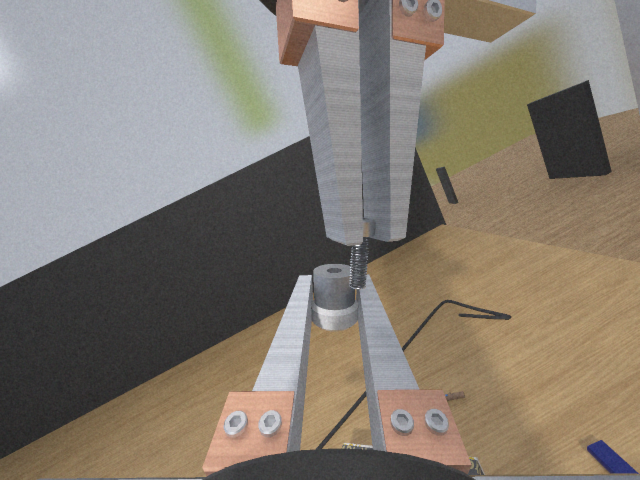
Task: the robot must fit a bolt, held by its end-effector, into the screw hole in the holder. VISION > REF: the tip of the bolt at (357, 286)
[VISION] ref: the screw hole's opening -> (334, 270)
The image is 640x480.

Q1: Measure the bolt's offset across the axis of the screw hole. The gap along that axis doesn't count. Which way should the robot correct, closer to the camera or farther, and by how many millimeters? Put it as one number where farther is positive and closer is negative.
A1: +22.5 mm
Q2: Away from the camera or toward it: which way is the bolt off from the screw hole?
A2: toward
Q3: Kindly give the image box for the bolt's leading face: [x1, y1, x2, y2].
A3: [349, 283, 365, 289]
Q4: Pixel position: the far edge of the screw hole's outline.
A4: (334, 267)
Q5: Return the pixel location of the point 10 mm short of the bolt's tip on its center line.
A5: (359, 258)
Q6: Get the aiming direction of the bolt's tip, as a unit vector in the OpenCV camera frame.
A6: [-0.04, 0.98, 0.19]
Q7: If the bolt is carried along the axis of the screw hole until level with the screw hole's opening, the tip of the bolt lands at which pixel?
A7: (357, 292)
